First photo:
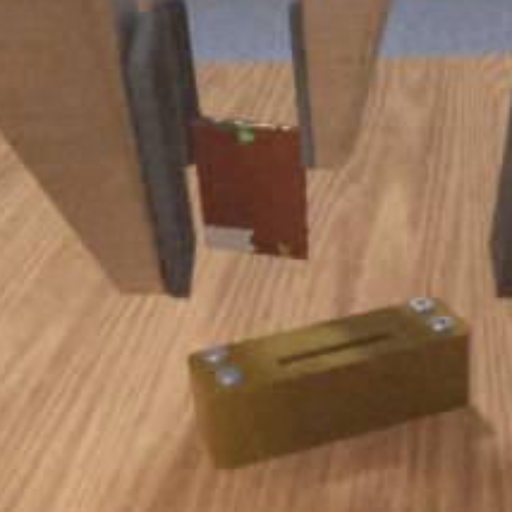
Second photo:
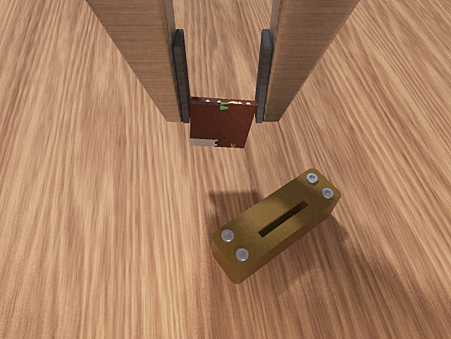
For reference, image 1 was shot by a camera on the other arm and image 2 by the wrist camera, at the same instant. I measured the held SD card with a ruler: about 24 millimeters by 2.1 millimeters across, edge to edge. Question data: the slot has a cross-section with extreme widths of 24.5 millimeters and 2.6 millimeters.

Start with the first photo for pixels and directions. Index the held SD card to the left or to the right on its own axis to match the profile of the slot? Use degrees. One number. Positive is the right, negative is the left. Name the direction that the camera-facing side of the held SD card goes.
36
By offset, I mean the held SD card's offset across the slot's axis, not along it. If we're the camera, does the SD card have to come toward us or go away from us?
toward us
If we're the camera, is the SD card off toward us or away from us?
away from us
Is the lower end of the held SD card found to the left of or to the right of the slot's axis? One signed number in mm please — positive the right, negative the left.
-15.0
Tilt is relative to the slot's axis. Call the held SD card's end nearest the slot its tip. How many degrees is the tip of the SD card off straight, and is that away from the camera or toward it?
10°, away from the camera
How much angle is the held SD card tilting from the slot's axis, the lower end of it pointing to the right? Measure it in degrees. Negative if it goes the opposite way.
-2
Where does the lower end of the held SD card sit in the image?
(257, 252)
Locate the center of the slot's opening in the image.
(336, 347)
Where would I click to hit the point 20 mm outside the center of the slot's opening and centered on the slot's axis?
(330, 254)
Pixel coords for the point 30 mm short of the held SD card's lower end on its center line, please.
(246, 131)
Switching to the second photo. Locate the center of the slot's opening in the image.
(284, 217)
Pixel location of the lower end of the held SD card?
(217, 145)
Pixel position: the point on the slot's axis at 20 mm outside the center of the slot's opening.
(293, 192)
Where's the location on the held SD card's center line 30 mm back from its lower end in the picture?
(223, 104)
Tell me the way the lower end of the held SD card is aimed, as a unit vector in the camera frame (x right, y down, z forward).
[-0.10, 0.44, 0.89]
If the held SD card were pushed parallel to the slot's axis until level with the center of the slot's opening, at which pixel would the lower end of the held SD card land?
(217, 150)
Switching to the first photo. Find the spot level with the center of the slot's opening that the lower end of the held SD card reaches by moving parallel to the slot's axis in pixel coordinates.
(258, 267)
